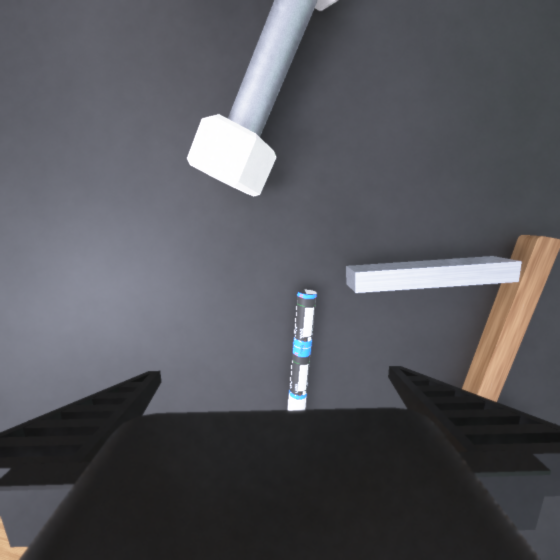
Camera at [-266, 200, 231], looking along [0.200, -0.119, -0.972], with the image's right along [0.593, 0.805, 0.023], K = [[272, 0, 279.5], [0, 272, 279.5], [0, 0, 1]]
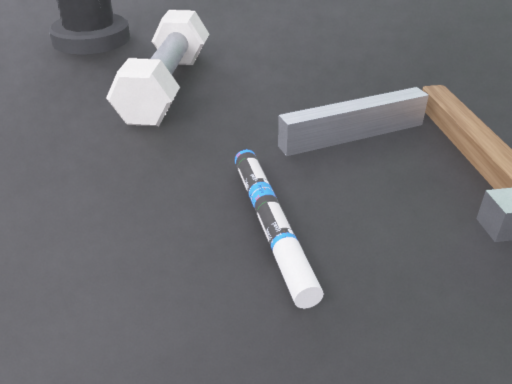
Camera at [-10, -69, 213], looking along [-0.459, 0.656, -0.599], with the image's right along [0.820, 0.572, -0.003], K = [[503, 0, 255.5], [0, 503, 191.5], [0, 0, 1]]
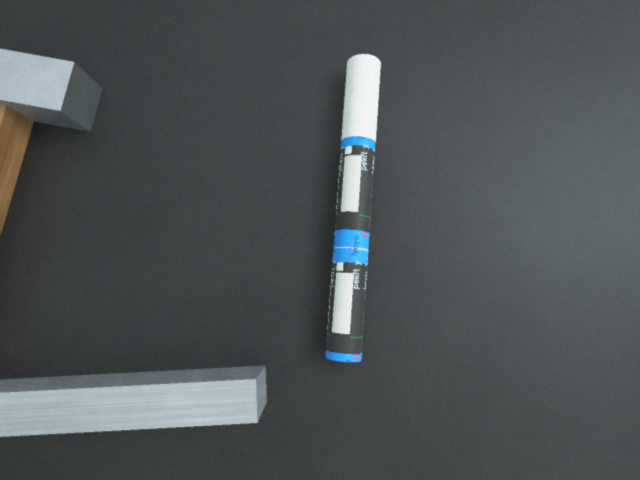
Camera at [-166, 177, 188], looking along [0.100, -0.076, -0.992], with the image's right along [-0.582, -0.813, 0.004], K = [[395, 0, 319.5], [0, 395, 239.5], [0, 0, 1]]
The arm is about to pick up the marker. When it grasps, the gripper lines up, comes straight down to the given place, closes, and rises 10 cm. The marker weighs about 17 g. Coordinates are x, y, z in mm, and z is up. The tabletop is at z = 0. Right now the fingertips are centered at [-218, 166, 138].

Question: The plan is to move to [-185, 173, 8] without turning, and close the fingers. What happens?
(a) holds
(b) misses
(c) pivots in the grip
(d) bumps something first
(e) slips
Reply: a

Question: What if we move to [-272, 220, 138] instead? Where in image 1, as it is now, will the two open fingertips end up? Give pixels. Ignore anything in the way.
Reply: [174, 159] and [447, 158]

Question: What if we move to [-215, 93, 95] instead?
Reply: [98, 404] and [251, 400]

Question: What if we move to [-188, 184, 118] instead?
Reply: [251, 374] and [436, 370]

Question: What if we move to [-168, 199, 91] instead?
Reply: [298, 359] and [449, 356]
